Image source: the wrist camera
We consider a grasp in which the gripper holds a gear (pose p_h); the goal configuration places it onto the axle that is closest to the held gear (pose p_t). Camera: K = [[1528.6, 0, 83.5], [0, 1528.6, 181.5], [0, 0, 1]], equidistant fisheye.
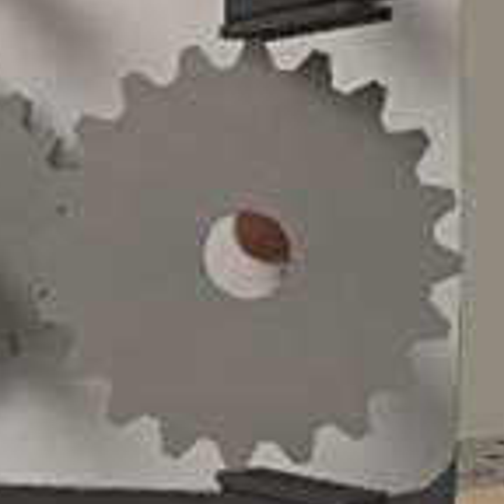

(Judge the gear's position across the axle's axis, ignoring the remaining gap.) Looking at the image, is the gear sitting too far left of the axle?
Yes
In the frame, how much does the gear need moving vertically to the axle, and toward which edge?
4 mm, toward the top edge
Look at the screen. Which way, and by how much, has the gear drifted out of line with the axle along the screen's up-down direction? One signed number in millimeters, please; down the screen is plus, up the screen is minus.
+4 mm
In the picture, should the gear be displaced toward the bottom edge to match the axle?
No
